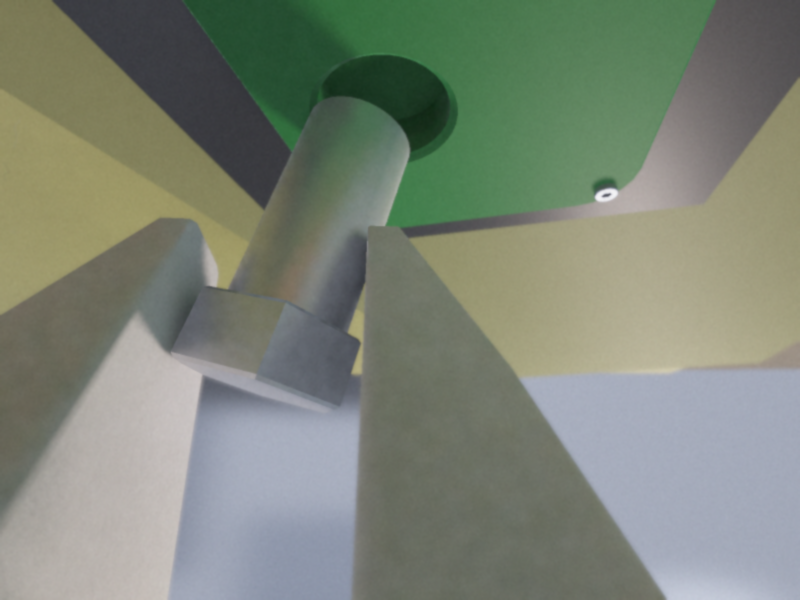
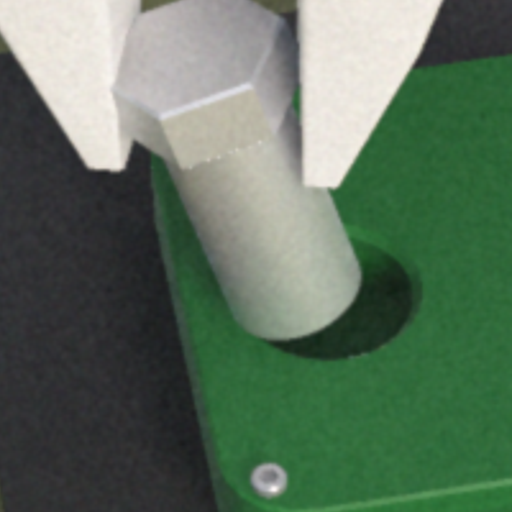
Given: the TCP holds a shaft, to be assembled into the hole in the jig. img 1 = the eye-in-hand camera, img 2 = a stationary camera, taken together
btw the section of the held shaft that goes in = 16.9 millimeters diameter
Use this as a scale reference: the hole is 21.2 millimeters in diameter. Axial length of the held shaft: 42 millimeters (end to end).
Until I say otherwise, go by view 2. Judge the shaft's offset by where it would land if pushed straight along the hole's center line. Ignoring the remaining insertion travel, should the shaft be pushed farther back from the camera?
Yes.
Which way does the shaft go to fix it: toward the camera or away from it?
Away from the camera, 2 mm.
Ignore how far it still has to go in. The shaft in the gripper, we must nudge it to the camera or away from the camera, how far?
Away from the camera, 2 mm.
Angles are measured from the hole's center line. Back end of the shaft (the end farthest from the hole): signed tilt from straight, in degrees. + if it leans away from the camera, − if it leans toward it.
3°
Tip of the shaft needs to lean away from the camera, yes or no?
Yes
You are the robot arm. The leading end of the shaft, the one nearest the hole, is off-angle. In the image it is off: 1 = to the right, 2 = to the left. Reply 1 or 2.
1
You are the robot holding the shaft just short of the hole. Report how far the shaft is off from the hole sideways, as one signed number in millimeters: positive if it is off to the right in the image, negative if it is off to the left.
-4 mm
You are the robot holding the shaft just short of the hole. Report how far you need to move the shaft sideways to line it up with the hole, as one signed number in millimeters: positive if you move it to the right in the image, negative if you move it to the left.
+4 mm
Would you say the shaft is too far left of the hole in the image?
Yes
